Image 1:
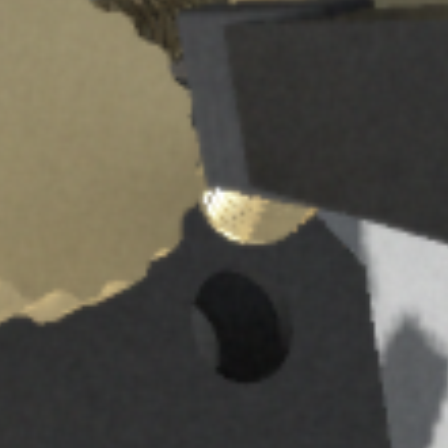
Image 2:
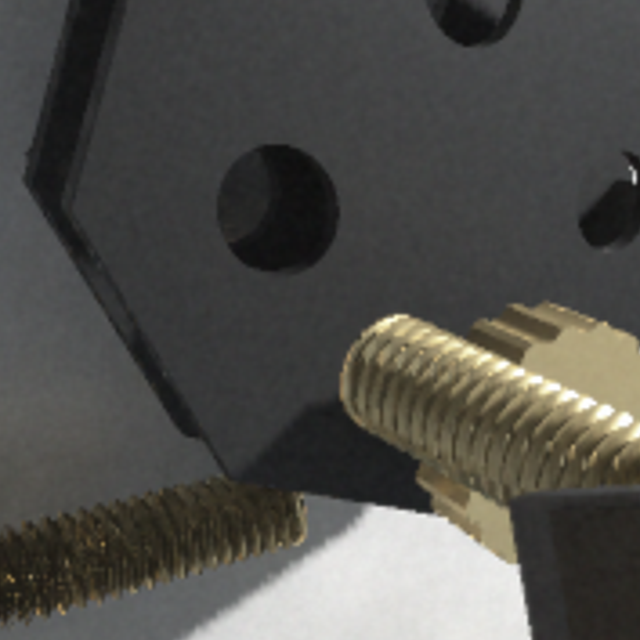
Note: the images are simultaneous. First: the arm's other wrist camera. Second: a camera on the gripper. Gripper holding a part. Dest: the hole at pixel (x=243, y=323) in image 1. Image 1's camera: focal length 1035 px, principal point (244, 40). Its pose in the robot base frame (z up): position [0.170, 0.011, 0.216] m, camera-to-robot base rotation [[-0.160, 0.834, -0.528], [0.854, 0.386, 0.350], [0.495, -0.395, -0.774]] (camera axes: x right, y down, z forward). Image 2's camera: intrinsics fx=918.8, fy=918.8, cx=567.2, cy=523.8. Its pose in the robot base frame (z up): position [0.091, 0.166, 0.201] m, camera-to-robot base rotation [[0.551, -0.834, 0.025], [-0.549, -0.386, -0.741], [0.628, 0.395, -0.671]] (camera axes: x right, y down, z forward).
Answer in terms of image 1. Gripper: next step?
Tilt the part's back end 5° down in the image and 11° away from the camera, pivoting on its tip. Shift the part 20.7 mm down in the image and 5.0 mm away from the camera. Then guide it straight in.
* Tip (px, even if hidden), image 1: (249, 188)
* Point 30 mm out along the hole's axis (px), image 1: (334, 290)
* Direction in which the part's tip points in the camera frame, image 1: [-0.31, 0.42, 0.85]
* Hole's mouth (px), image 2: (280, 212)
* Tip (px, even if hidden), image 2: (387, 372)
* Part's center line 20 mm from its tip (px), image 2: (473, 416)
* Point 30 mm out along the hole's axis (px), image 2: (366, 246)
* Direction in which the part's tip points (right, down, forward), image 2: [-0.75, -0.42, 0.51]
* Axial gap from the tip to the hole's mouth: 27.1 mm
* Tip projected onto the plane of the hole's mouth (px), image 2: (313, 329)
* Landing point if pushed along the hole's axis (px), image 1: (177, 229)
